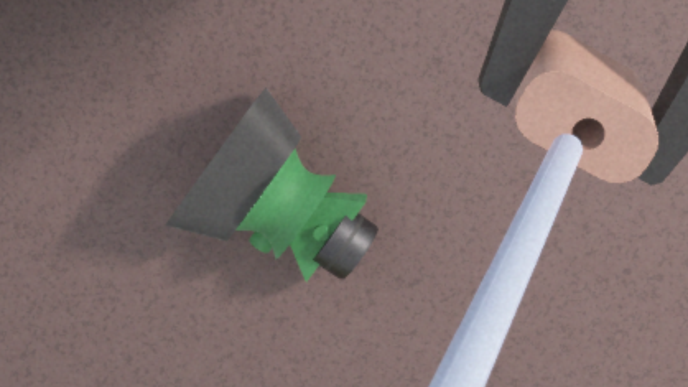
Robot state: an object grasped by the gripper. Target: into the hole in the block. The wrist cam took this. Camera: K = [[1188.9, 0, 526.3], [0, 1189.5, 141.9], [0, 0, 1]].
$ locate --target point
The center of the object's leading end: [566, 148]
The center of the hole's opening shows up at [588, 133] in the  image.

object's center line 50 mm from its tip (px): [520, 249]
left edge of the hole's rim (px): [571, 135]
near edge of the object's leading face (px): [565, 134]
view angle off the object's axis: 20°
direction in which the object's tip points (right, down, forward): [0.17, -0.30, 0.94]
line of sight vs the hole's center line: 20°
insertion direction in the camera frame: [0.00, -0.34, 0.94]
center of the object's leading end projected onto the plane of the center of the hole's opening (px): [565, 136]
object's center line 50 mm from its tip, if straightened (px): [576, 261]
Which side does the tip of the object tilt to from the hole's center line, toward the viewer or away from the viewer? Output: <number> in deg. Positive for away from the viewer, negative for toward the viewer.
+3
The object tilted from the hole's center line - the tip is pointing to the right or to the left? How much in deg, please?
right, 10°
